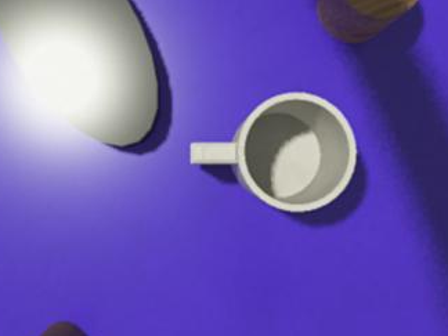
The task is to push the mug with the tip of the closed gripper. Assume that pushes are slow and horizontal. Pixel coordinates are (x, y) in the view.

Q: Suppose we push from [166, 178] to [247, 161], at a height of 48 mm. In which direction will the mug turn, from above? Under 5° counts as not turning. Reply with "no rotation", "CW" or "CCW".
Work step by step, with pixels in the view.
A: In the view, it goes mostly right.
The center of mass is at [274, 153].
The push's line passes through the center of mass.
Pushing right, through the center of mass, slides it with almost no turn.
Answer: no rotation
